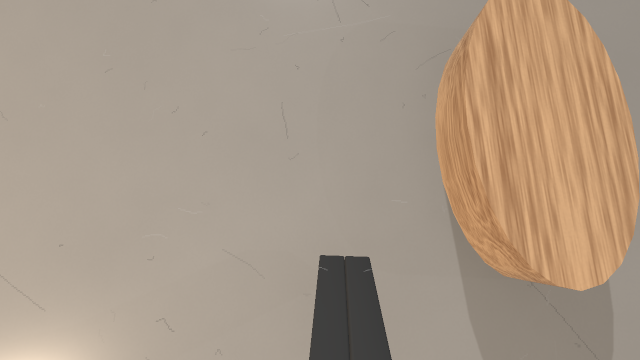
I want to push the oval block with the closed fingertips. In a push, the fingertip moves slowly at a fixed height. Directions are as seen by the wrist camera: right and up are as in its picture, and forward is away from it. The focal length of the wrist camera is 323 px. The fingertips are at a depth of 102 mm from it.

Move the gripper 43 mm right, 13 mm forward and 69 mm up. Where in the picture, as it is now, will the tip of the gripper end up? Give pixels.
[459, 66]

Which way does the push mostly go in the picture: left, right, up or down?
up

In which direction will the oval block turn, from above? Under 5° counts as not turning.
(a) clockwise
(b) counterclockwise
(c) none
a
